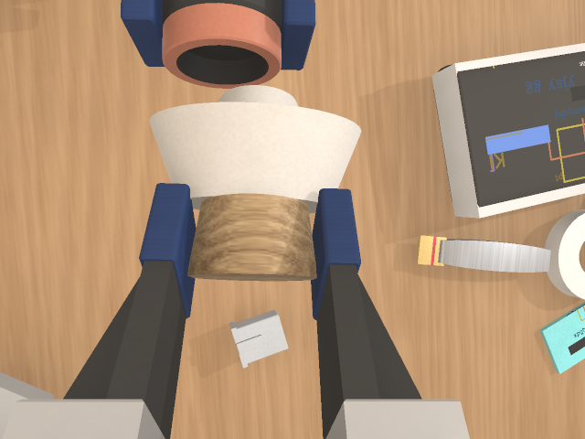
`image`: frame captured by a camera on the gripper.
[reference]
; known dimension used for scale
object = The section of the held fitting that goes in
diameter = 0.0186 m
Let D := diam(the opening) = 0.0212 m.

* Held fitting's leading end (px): [258, 103]
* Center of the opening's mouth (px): [223, 66]
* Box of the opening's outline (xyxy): [176, 45, 268, 84]
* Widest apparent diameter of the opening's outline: 92 px
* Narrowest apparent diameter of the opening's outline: 39 px
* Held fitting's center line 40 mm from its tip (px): [253, 276]
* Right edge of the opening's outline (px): [268, 68]
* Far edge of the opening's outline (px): [224, 84]
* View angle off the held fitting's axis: 65°
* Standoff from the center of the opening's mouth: 8.6 mm
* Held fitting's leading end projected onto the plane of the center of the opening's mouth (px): [257, 67]
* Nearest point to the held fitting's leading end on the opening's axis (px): [223, 102]

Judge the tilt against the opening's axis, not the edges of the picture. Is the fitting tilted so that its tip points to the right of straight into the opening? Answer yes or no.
yes

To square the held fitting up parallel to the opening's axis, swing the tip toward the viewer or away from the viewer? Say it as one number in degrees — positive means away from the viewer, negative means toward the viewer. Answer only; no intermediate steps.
-5
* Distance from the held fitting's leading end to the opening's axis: 8.0 mm
